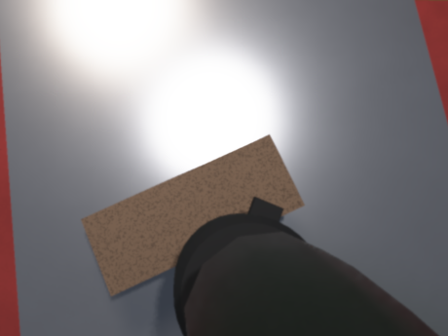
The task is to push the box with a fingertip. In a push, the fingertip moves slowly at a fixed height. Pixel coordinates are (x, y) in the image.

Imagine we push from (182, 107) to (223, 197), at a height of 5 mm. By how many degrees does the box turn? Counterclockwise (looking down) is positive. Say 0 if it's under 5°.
-26
